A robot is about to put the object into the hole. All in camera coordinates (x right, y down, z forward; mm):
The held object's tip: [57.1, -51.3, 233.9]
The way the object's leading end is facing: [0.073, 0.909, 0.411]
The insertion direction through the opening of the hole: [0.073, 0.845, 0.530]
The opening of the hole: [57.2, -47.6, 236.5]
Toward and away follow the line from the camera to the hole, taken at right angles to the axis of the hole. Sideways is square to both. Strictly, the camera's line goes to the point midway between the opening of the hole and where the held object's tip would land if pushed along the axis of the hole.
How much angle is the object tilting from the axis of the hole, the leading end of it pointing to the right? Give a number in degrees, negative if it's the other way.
2
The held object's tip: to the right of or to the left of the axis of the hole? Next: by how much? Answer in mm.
Right, 0.3 mm
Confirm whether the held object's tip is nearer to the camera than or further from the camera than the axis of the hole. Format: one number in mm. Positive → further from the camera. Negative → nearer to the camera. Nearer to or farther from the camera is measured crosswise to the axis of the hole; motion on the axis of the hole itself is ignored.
-0.2
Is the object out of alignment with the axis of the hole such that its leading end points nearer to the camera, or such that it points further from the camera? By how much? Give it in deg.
Nearer, 8°
